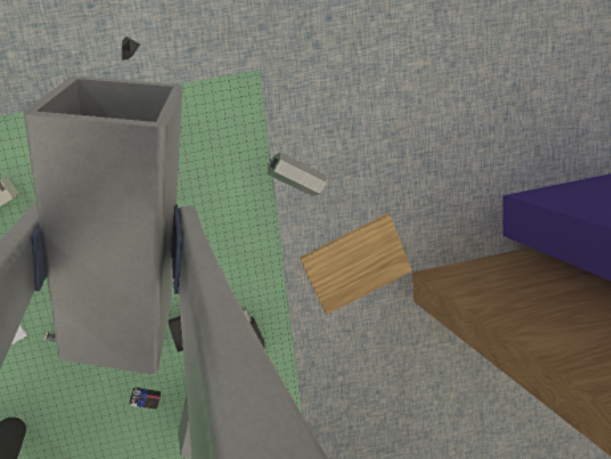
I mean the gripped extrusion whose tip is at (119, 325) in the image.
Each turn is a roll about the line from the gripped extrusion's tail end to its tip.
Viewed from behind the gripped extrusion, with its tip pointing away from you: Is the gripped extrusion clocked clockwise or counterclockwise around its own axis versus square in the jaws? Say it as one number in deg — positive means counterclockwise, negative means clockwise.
-9.7
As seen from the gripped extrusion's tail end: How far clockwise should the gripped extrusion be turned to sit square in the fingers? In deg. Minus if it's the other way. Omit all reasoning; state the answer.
-9.7
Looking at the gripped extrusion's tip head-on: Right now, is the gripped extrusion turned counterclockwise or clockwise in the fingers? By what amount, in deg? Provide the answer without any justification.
counterclockwise, 9.7°
